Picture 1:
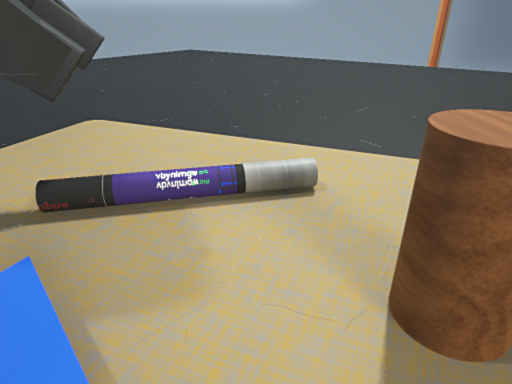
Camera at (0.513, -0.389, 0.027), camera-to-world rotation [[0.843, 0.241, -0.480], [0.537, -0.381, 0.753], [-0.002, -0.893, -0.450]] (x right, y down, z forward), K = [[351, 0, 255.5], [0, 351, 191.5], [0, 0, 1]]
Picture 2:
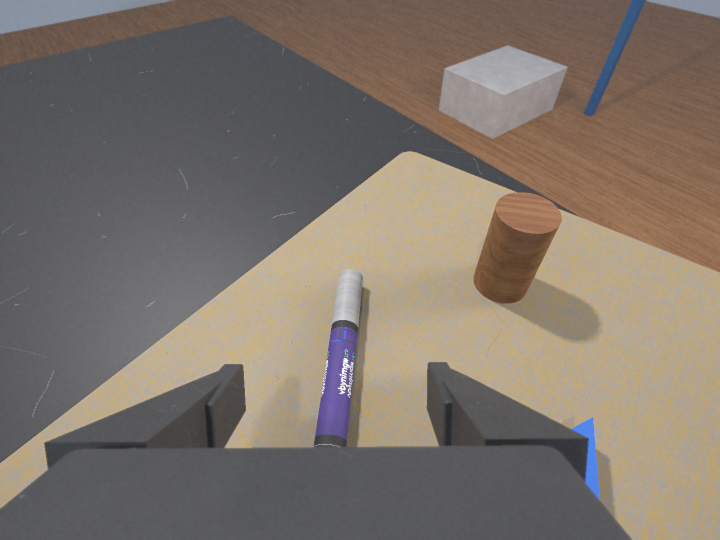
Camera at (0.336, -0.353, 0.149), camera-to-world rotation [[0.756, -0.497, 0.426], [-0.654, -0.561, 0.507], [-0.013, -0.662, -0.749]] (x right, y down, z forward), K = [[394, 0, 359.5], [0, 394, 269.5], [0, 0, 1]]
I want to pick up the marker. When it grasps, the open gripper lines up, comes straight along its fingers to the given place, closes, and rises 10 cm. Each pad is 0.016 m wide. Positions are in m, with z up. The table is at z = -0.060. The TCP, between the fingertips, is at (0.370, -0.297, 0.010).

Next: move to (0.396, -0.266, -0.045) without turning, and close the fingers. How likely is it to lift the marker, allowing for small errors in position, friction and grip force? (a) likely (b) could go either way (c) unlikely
b

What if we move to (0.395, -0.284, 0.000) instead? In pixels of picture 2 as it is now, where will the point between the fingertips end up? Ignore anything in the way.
(362, 340)

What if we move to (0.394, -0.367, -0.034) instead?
(499, 525)

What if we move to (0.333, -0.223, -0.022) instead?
(185, 355)

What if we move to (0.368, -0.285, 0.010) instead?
(311, 366)
